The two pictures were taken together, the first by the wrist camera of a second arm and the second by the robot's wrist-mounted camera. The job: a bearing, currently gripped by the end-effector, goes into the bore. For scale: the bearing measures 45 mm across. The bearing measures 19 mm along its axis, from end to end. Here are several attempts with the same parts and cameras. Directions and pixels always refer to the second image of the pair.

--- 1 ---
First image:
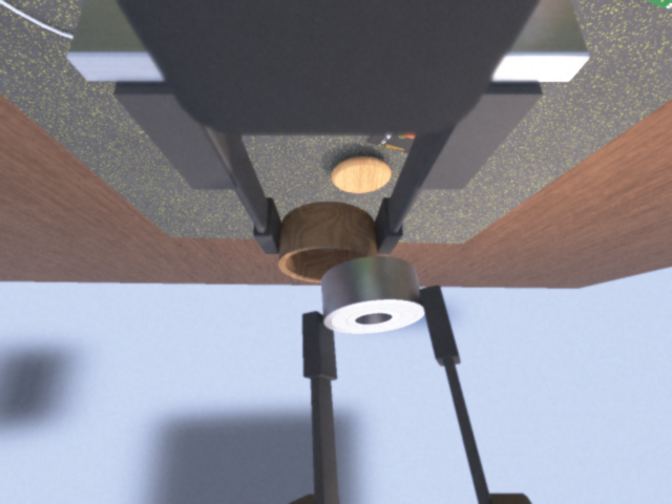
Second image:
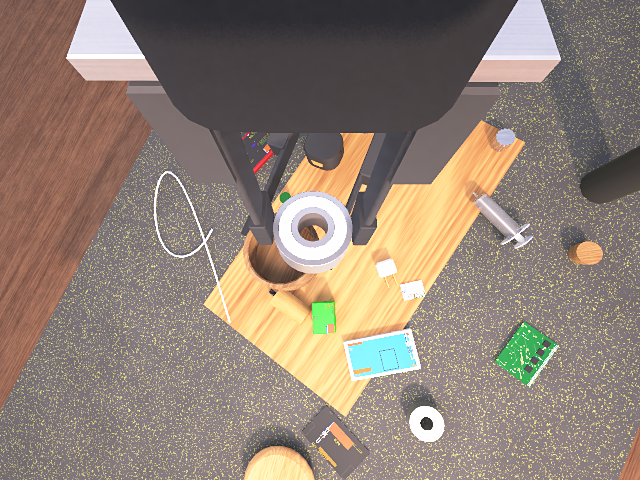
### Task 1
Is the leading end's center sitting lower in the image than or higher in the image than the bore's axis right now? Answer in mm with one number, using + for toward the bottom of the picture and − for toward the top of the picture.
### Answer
-3.9

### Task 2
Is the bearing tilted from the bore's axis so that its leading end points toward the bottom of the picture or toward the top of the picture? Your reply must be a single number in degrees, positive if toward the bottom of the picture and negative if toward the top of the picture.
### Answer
4
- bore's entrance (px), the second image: [281, 248]
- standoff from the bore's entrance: 11.4 mm

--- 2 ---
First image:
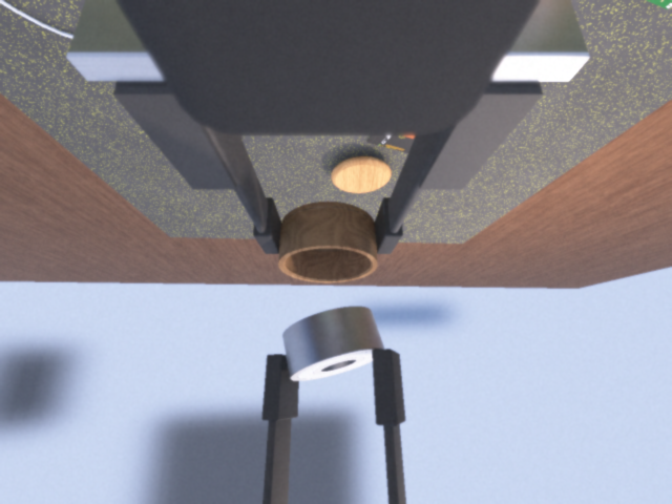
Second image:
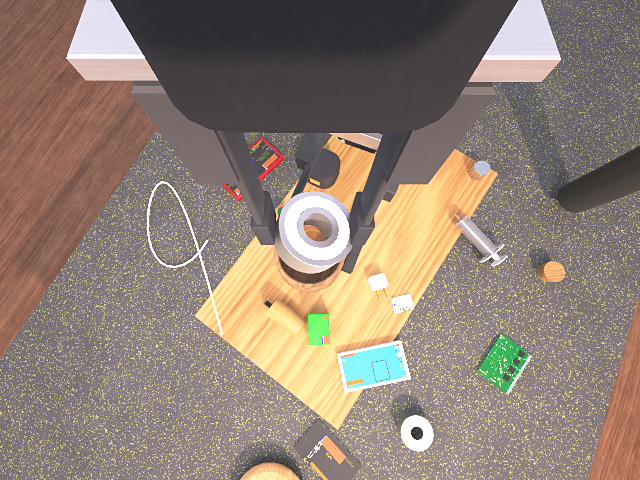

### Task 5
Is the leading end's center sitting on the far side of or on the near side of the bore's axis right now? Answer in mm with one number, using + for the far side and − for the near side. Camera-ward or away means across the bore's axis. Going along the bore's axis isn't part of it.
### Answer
0.1

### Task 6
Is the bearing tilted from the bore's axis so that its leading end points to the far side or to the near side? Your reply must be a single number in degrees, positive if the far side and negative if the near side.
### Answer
1
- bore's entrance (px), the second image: [309, 251]
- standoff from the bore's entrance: 30.8 mm

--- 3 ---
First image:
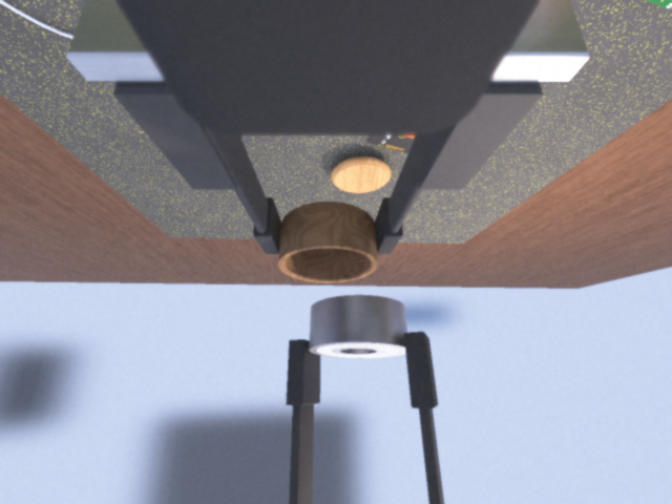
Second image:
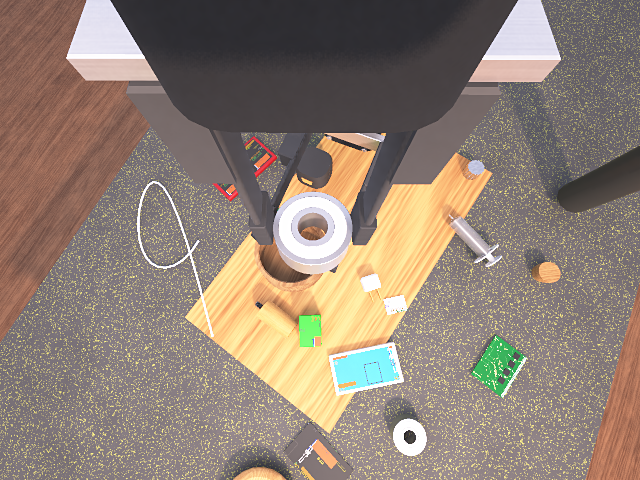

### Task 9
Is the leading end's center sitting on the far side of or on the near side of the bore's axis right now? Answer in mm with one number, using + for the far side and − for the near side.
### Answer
-2.4

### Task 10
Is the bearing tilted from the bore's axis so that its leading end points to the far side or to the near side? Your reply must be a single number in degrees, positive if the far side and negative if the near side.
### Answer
-2
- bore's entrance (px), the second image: [291, 249]
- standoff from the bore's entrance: 24.2 mm

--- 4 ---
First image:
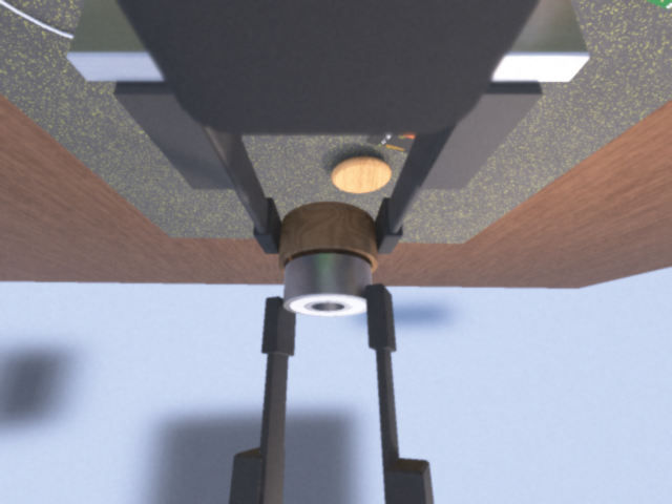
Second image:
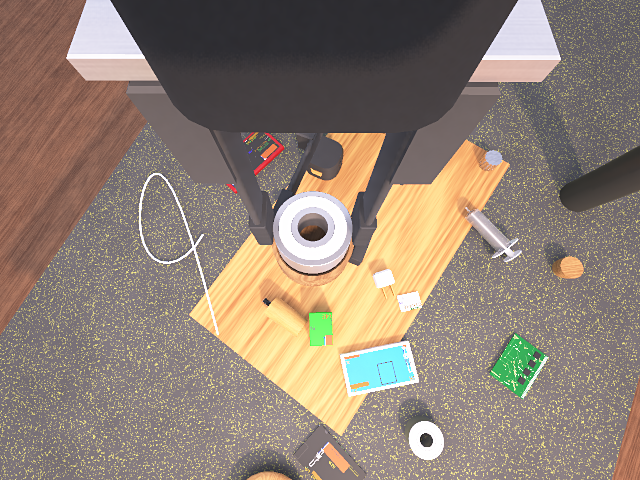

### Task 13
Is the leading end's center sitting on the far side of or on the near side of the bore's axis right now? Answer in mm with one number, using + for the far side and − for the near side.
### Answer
0.0

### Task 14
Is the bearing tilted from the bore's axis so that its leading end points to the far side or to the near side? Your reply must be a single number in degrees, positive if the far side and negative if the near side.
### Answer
0
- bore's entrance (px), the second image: [312, 239]
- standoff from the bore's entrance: 2.2 mm

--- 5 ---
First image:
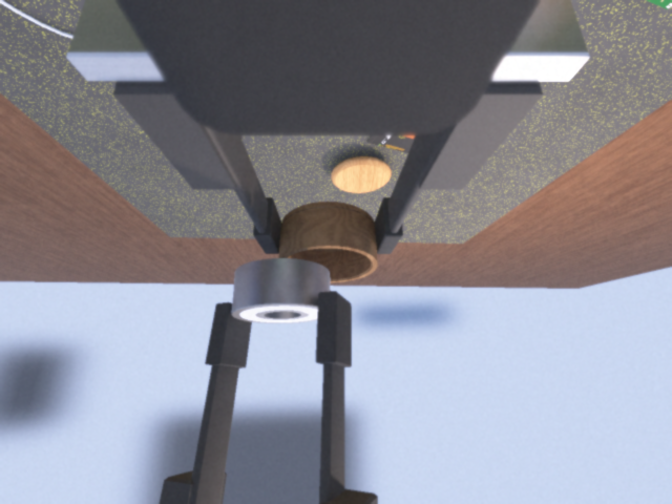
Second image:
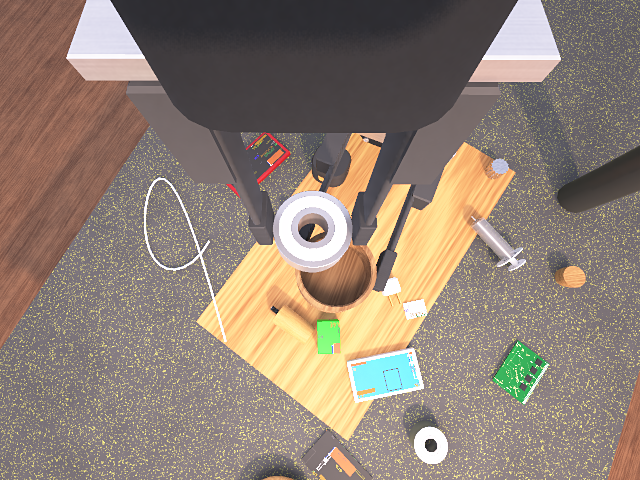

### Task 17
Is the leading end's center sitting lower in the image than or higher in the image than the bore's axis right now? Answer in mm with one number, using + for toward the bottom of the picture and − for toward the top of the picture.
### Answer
-18.9

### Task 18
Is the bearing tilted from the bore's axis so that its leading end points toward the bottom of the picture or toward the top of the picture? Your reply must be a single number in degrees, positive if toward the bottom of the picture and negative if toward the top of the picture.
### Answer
-2
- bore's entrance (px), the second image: [335, 269]
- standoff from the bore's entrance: 8.8 mm
